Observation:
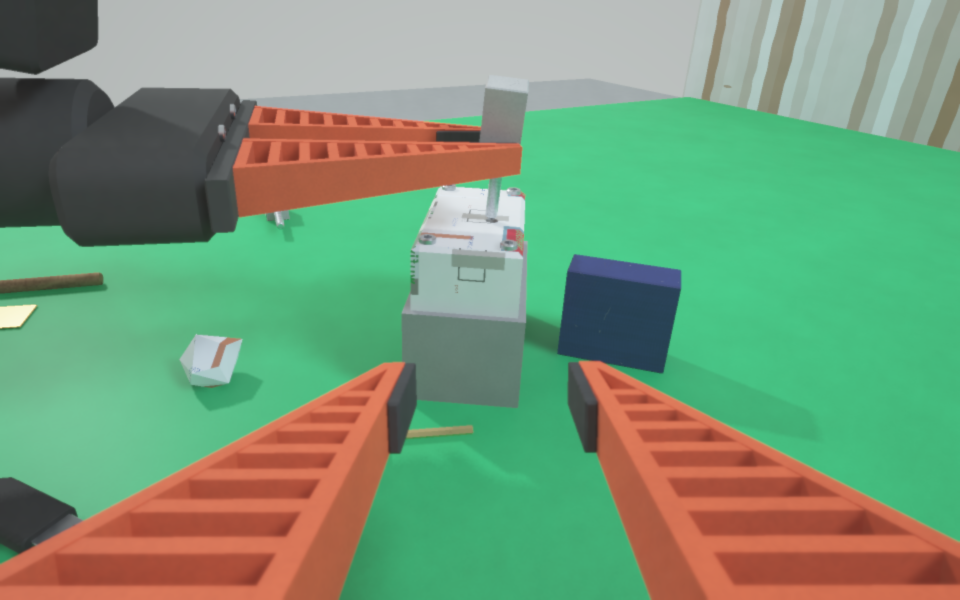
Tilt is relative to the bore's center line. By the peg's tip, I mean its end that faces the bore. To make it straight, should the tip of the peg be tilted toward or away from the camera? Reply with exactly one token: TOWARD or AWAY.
TOWARD
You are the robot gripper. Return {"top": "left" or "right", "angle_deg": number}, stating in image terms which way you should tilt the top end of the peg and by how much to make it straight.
{"top": "left", "angle_deg": 4}
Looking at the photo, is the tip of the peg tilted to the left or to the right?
To the left.
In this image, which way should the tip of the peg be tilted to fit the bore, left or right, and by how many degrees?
Right, 4 degrees
